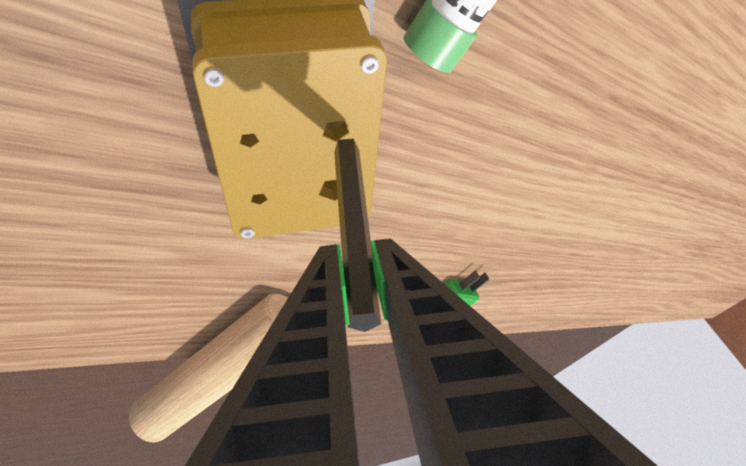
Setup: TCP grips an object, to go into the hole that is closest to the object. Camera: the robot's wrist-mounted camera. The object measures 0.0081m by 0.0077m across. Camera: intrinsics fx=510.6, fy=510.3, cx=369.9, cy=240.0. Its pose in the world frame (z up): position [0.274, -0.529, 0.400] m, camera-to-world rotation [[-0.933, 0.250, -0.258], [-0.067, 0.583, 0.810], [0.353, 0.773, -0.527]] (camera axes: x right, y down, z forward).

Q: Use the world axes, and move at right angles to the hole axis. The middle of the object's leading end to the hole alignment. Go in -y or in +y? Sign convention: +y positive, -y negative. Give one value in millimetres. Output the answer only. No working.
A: -0.5
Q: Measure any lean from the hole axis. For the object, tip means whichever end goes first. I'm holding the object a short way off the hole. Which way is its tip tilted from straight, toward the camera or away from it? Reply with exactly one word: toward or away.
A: away
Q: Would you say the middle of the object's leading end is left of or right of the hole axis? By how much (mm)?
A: Right, 1.8 mm
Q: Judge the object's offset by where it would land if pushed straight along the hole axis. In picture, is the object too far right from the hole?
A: Yes
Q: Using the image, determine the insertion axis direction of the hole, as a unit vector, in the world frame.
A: [-0.14, 0.00, -0.99]
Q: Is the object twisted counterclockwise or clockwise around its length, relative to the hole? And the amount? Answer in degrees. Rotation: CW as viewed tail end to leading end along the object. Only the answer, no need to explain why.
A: Counterclockwise, 4 degrees
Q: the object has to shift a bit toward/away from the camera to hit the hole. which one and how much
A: toward, 0.9 mm
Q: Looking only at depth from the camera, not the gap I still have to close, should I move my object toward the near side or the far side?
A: Toward the near side.
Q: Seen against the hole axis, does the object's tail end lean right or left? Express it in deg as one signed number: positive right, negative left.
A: -6
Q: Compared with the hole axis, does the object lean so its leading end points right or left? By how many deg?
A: Right, 6 degrees
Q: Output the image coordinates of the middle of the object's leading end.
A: [346, 147]
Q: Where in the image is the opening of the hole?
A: [335, 131]
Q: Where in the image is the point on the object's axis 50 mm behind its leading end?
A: [358, 268]
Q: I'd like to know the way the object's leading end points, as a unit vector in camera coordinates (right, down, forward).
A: [-0.09, -0.74, 0.67]
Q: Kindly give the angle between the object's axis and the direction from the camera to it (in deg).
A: 37 degrees
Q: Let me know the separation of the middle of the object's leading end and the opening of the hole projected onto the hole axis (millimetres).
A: 7.6 mm
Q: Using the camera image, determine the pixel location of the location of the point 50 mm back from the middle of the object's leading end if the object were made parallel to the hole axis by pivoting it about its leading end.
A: [383, 279]
